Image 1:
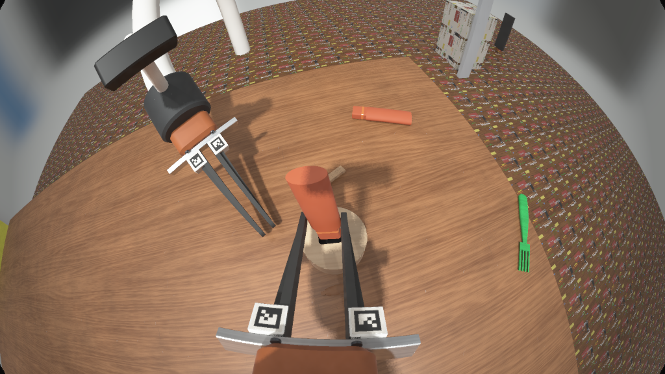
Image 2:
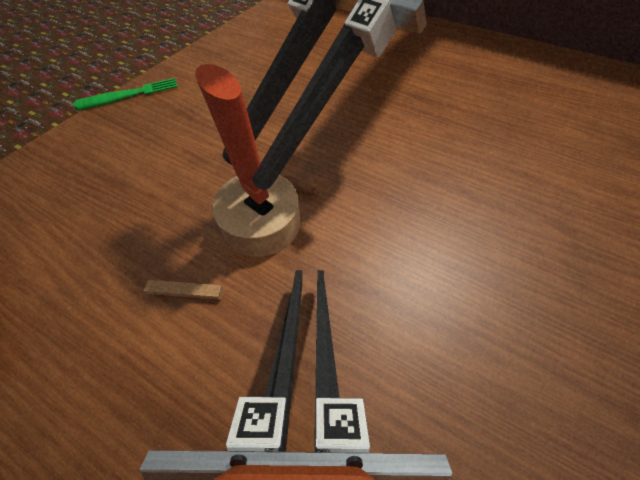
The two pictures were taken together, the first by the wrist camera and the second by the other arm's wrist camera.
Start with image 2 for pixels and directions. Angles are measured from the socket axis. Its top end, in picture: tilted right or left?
left
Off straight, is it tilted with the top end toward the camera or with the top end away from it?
Top toward
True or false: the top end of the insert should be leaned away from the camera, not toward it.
True
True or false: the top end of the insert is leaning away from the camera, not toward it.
False
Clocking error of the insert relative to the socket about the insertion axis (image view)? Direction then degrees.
CW 7 deg
